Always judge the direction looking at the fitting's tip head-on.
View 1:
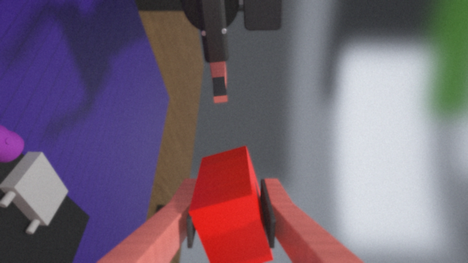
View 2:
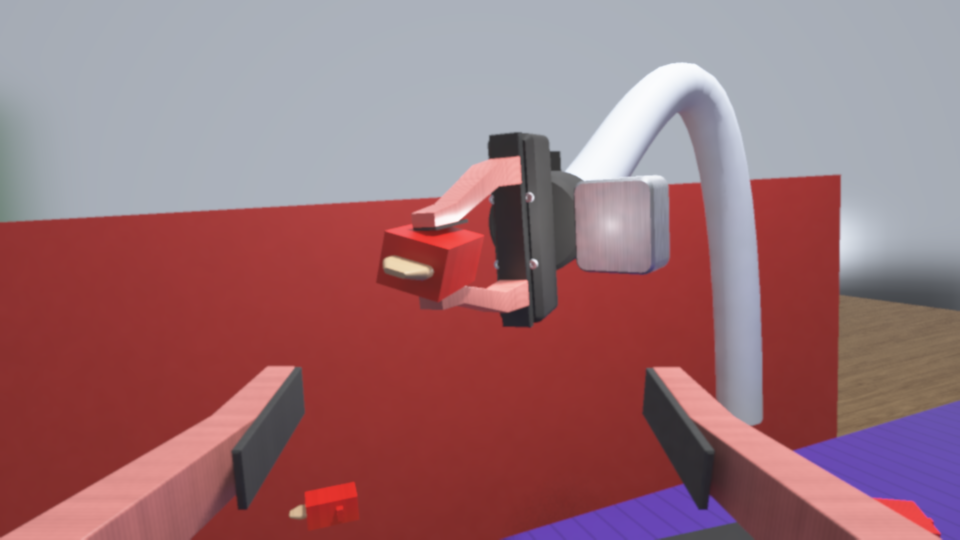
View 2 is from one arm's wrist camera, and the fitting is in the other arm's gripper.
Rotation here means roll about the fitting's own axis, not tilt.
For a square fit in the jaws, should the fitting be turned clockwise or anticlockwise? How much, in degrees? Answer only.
17° anticlockwise
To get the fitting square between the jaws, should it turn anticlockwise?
Yes
